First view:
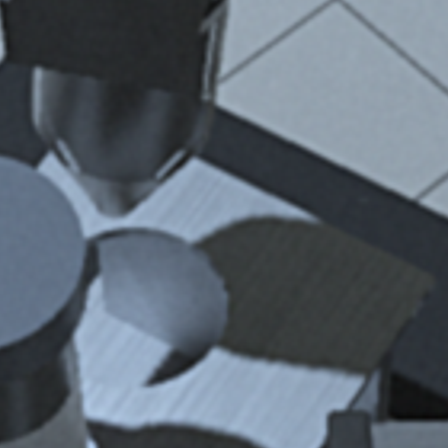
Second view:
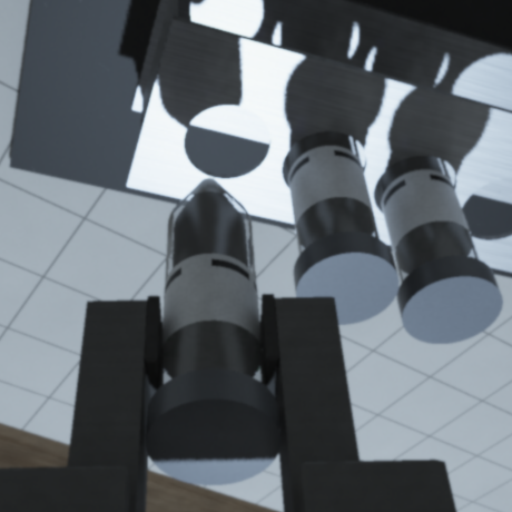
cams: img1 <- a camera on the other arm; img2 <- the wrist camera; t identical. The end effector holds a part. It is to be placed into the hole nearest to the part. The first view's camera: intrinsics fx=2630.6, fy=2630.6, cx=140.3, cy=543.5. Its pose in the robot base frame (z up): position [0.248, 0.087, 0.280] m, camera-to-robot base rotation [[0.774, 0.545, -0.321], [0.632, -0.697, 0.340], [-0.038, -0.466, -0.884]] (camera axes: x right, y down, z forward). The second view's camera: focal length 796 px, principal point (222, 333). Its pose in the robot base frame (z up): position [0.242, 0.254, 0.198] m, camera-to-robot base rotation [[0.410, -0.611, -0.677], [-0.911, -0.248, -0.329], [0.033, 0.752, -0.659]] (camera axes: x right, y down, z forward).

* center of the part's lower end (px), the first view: (114, 200)
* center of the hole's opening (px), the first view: (132, 306)
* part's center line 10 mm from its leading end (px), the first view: (119, 145)
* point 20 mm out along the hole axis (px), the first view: (124, 199)
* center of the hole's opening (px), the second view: (227, 143)
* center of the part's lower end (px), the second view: (209, 186)
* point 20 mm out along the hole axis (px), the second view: (230, 197)
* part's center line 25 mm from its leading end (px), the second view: (210, 251)
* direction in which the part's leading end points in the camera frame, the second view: [-0.02, -0.68, 0.73]
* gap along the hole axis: 12.5 mm
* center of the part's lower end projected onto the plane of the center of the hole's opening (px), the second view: (207, 153)
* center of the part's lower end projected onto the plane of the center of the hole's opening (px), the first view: (120, 267)
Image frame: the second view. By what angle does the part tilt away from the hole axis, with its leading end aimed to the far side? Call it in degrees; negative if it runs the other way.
6
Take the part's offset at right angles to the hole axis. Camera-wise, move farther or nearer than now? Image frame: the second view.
Nearer
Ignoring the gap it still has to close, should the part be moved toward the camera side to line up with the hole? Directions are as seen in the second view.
Yes
